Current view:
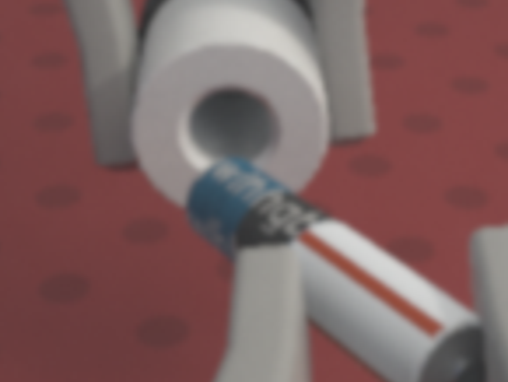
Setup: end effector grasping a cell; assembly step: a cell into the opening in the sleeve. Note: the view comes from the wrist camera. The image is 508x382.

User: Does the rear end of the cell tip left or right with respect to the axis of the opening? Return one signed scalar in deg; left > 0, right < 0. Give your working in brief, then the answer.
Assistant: Tip at [222, 197]
30 mm back along its center line: [370, 307]
If it were straight, that would be at [219, 337]
The difference has a component of 152.4 px right
At about 9.96 px/mm, that's 152.4 / 9.96 = 15.3 mm
Its rear end leans asin(15.3 / 30) = 31° that way, so its tip points left
Answer: -31
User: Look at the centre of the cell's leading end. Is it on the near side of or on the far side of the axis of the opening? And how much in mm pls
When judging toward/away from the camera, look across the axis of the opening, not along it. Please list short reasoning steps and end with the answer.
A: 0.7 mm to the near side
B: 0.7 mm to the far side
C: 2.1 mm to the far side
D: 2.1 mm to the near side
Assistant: Tip at [222, 197], opening at [229, 132]
Gap along the axis ≈ 14.0 mm
Pushed straight in, it lands at [223, 146]
Its miss has a component of 14.9 px to the far side
Scale that way ≈ 7.07 px/mm
Offset = 14.9 / 7.07 = 2.1 mm
Answer: C
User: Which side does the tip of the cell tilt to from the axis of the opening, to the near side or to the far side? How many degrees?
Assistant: Far side, 2°
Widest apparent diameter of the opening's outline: 87 px
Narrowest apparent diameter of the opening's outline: 79 px
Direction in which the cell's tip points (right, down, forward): [-0.55, -0.28, 0.78]
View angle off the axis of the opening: 25°
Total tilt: 31°
